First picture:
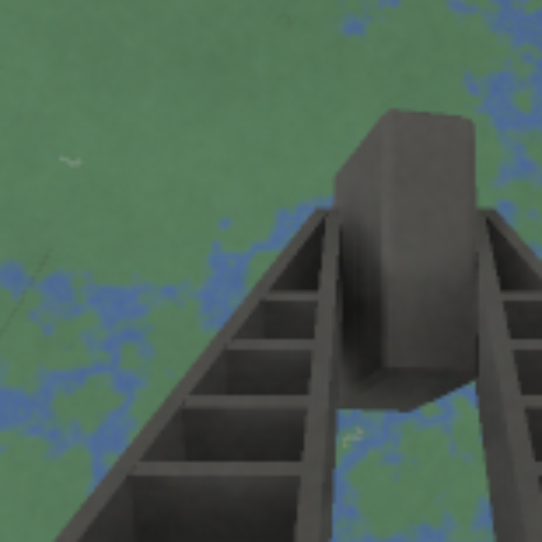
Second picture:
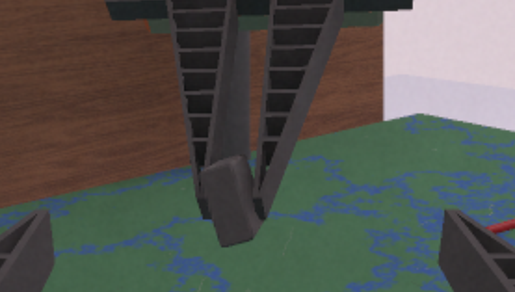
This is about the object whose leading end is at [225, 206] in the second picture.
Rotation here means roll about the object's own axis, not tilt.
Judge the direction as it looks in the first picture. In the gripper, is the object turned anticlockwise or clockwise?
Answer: Clockwise

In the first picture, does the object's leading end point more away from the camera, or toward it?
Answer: Away
